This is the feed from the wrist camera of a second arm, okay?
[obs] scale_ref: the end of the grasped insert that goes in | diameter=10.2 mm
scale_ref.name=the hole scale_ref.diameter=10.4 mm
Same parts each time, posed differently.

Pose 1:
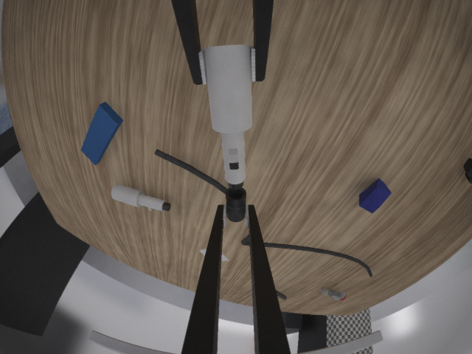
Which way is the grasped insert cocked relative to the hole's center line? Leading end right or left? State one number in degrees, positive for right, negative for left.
3
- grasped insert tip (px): (235, 184)
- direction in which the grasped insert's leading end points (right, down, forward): [0.05, 0.80, 0.60]

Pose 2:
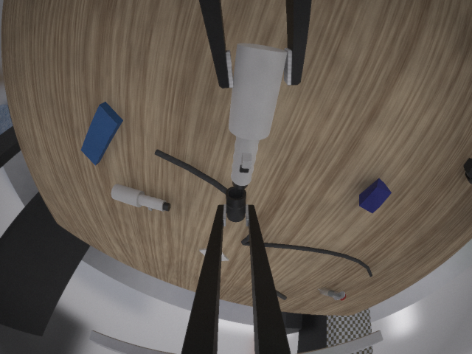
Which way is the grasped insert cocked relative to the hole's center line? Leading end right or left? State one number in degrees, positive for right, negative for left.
-6
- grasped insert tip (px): (239, 184)
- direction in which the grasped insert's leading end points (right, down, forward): [-0.10, 0.71, 0.69]

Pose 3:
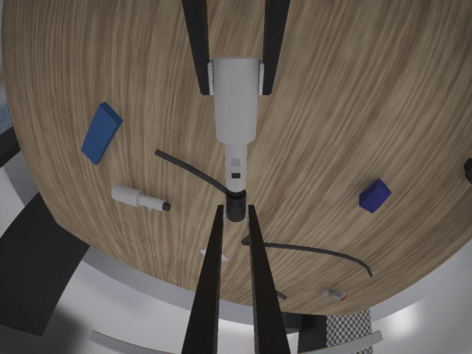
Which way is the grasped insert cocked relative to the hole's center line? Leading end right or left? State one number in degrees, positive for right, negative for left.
0
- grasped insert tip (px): (236, 191)
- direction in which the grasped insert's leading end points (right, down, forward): [0.00, 0.79, 0.62]

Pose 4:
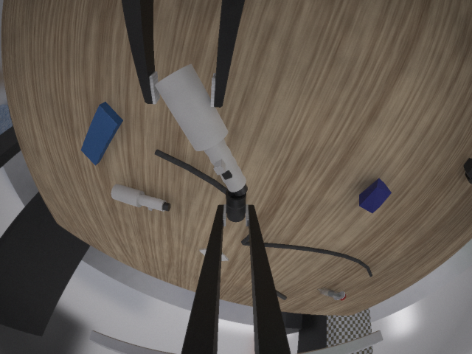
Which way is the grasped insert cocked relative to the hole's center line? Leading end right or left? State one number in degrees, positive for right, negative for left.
25
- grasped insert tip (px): (241, 190)
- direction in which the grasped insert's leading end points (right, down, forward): [0.42, 0.73, 0.53]

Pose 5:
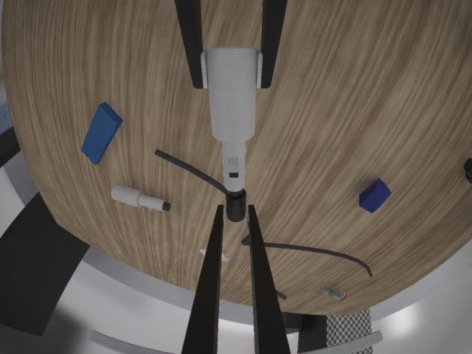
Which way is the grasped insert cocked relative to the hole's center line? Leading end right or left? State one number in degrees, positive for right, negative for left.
1
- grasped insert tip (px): (234, 190)
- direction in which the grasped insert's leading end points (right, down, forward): [0.01, 0.77, 0.64]

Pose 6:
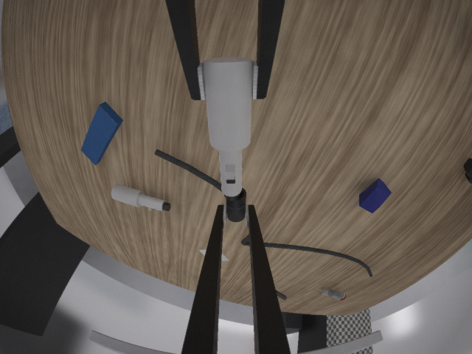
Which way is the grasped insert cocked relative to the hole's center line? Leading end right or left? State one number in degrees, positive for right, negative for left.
1
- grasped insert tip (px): (231, 195)
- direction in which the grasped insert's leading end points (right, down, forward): [0.01, 0.76, 0.65]

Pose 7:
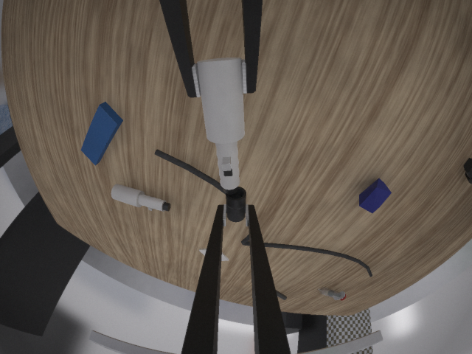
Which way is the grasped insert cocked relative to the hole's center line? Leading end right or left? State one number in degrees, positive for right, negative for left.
3
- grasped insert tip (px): (230, 189)
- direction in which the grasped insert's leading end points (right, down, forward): [0.06, 0.78, 0.62]

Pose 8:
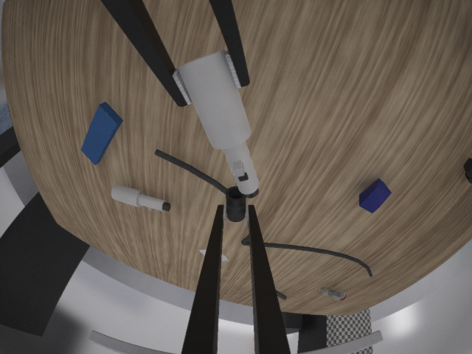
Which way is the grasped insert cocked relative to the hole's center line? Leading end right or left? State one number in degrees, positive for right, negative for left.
17
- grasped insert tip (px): (251, 192)
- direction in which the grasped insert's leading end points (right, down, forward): [0.30, 0.73, 0.62]
